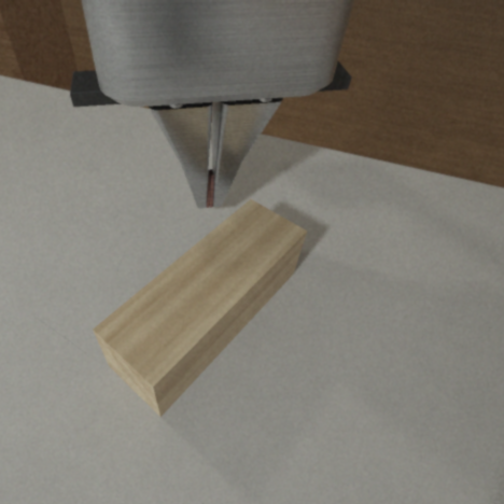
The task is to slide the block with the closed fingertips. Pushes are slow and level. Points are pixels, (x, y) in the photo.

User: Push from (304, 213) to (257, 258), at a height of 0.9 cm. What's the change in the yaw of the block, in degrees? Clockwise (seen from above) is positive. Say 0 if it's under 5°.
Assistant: 0
